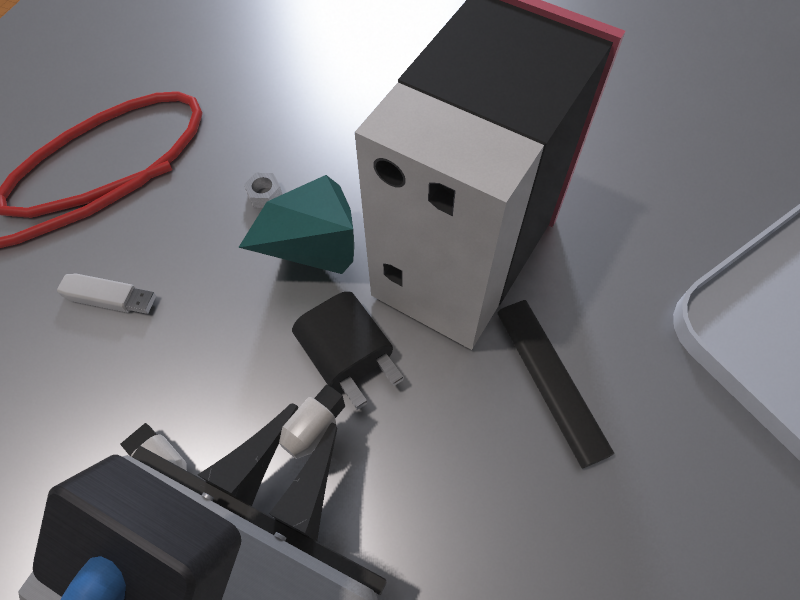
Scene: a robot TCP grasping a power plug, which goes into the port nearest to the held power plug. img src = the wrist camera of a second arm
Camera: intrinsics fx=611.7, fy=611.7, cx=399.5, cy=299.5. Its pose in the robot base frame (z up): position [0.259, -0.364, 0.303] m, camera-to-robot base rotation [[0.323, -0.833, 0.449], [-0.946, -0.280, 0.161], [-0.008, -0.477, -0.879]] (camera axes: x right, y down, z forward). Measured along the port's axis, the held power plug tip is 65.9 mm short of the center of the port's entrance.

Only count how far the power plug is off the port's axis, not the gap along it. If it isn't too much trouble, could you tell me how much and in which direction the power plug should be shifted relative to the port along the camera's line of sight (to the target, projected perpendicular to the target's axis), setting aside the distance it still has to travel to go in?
2.5 mm toward the camera

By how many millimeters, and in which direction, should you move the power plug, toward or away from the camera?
2.5 mm toward the camera

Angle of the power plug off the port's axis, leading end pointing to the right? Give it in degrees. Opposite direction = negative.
6

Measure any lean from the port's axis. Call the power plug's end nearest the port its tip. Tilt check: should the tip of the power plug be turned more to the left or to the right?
left

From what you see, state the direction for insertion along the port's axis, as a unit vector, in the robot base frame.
[0.98, -0.22, 0.00]

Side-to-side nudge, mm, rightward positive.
-11.0 mm

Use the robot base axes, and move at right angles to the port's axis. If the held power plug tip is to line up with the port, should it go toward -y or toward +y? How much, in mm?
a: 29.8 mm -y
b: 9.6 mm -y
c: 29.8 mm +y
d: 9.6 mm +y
d

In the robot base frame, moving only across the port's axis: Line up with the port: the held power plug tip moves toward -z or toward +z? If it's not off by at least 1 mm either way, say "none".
+z

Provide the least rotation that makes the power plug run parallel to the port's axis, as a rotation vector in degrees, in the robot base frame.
[0, 0, 6]

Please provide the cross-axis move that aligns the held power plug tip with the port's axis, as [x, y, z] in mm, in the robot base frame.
[2.2, 9.6, 5.6]
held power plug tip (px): (335, 394)
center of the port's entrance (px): (392, 274)
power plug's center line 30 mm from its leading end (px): (292, 445)
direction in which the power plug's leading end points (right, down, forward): [0.61, -0.70, 0.38]
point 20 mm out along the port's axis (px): (371, 304)
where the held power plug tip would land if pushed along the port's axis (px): (409, 288)
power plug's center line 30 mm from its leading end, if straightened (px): (297, 449)
